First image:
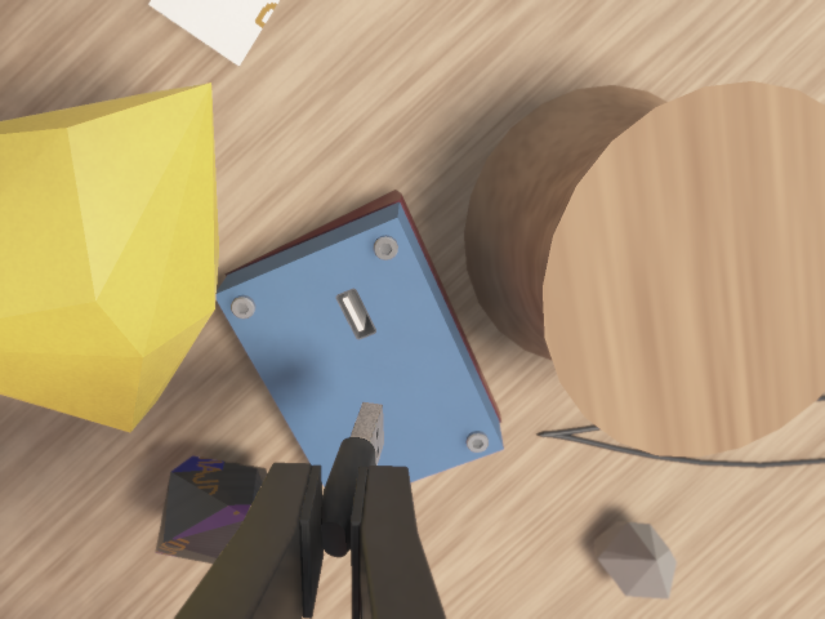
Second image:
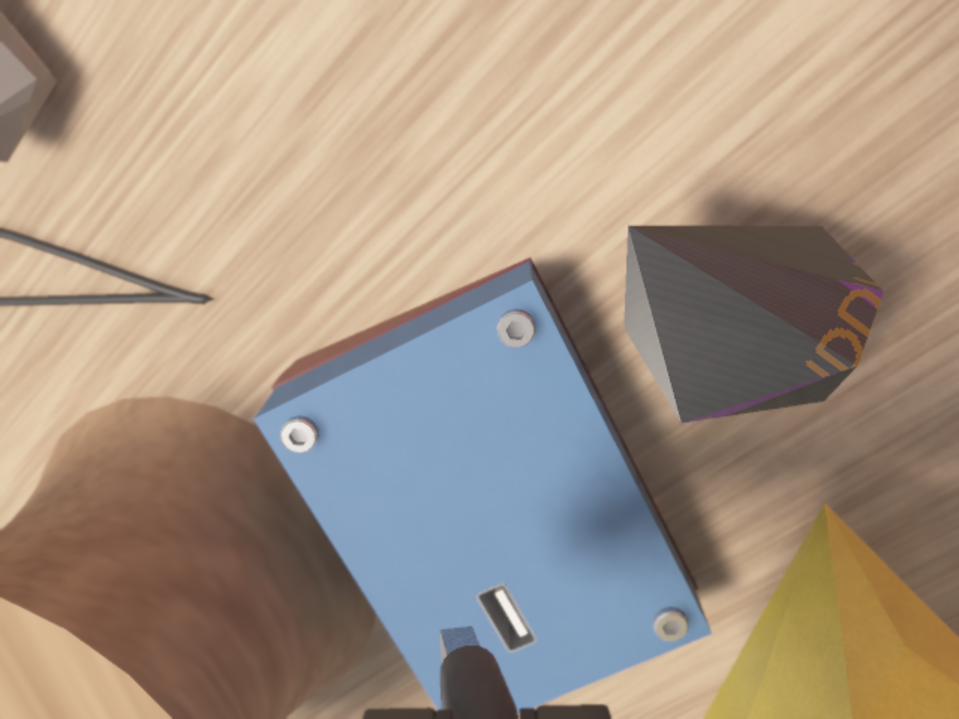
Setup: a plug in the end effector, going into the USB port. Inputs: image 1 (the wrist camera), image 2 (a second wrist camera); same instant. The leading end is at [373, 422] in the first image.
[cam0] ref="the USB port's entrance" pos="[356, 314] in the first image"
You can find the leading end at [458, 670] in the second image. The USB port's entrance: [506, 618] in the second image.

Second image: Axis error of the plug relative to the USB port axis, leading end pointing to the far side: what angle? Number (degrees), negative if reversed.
14.7
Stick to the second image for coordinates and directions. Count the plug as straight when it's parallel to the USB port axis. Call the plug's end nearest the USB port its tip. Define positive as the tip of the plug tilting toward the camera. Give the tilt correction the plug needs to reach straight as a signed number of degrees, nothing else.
14.7
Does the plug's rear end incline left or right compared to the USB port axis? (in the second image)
right
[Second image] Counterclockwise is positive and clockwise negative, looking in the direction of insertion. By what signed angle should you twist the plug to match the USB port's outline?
+25.0°
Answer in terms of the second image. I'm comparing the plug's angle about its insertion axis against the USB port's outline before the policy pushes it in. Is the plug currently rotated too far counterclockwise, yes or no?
No.
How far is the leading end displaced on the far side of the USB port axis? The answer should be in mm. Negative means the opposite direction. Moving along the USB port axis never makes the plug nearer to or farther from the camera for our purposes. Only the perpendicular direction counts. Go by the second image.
-12
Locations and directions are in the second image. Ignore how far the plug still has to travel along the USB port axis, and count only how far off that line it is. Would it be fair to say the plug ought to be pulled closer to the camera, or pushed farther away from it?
pushed
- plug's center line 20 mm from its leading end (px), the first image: [349, 493]
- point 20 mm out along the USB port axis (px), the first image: [348, 349]
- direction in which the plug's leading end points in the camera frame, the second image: [-0.15, -0.06, 0.99]
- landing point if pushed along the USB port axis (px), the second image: [466, 554]
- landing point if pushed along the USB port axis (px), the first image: [381, 360]
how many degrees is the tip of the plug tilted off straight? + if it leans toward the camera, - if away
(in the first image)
+15.5°
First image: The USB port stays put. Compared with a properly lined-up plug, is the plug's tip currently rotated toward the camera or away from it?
The tip is rotated 15.5° toward the camera.
